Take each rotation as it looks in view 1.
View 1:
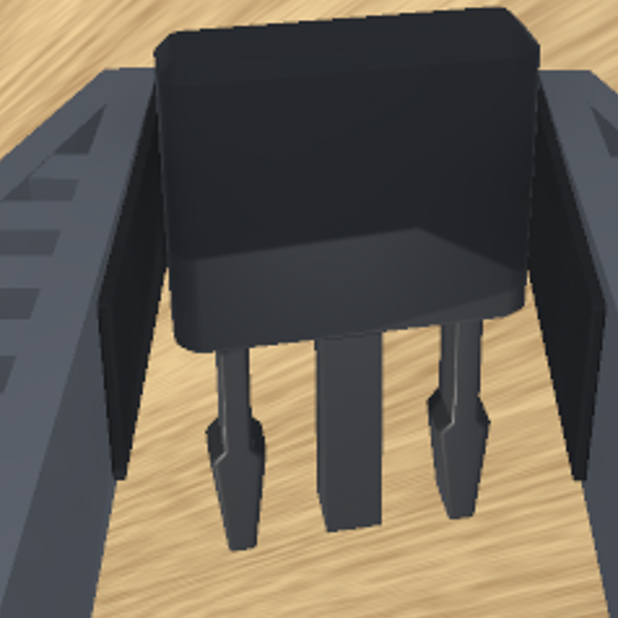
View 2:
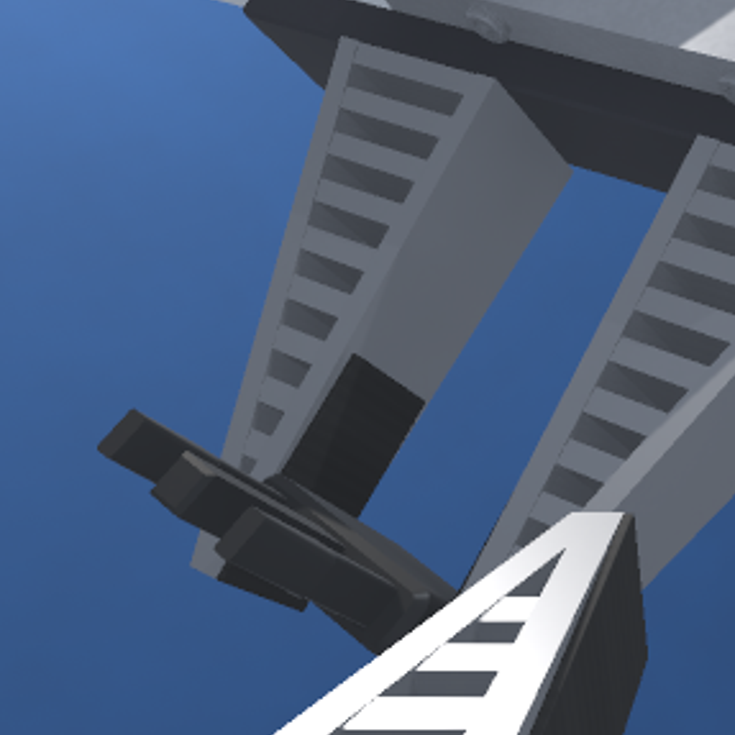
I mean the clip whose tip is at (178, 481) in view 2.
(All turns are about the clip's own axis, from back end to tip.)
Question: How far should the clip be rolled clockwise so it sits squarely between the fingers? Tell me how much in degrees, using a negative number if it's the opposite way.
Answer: 10
